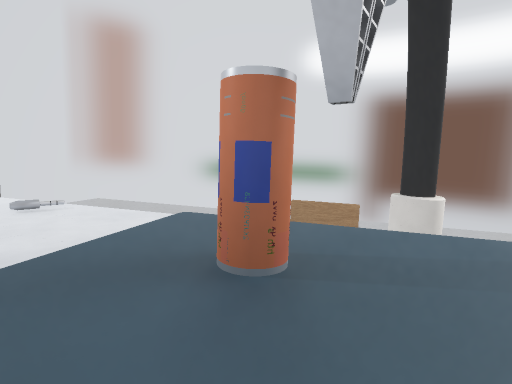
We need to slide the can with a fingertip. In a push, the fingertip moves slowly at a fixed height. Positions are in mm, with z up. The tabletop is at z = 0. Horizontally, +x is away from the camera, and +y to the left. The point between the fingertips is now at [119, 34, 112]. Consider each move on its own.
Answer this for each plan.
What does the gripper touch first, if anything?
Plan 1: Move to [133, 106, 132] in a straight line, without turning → The can
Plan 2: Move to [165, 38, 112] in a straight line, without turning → Nothing
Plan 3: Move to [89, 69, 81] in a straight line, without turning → Nothing
